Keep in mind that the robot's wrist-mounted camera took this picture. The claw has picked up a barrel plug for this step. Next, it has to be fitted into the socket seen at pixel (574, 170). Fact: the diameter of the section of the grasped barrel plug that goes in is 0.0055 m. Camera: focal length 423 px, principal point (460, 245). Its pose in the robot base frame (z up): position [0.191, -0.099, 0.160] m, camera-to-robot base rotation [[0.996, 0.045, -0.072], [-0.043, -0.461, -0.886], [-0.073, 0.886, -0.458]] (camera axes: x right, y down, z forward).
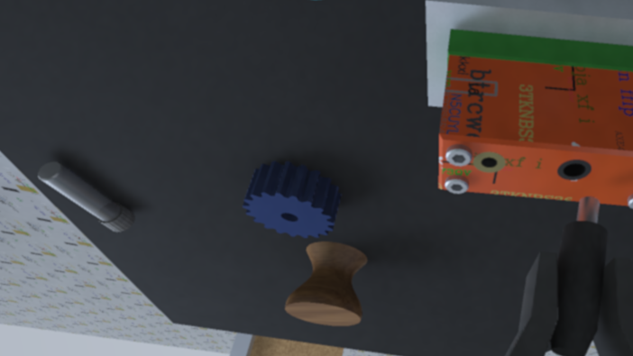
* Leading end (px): (589, 200)
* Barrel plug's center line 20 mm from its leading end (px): (581, 261)
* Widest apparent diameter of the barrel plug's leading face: 14 px
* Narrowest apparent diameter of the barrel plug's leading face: 8 px
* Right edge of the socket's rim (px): (585, 168)
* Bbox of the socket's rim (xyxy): [563, 163, 585, 176]
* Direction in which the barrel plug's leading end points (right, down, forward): [0.25, -0.86, 0.45]
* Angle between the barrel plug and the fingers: 12°
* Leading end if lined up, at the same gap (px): (575, 182)
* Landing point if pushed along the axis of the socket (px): (588, 187)
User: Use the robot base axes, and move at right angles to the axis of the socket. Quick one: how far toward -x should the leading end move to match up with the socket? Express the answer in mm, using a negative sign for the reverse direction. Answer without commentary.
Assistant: +6
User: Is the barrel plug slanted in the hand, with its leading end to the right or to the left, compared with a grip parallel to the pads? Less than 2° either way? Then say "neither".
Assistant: Right
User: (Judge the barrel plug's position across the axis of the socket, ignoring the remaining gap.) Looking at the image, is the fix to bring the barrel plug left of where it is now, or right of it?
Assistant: The fix is to bring it left.
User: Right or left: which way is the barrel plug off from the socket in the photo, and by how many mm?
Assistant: Right, 4 mm
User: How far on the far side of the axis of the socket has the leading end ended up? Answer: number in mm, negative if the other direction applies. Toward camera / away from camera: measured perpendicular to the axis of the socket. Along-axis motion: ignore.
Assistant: +9
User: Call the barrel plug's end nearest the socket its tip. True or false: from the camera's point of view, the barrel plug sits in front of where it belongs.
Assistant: False
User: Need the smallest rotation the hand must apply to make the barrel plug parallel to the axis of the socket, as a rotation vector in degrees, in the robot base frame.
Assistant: [1, 10, 0]
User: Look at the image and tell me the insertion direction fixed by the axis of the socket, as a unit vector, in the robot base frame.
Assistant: [0.00, 0.00, -1.00]
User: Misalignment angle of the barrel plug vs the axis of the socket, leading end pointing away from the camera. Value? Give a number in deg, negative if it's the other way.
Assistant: +3
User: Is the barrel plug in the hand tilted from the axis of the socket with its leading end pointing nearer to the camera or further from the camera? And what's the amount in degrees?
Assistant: 3° further
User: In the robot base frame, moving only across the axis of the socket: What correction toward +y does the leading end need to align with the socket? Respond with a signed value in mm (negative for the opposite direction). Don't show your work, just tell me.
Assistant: +8
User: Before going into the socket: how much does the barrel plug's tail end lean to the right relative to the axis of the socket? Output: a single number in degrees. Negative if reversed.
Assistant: -10
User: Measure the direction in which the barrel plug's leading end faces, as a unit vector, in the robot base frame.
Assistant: [0.18, -0.01, -0.98]
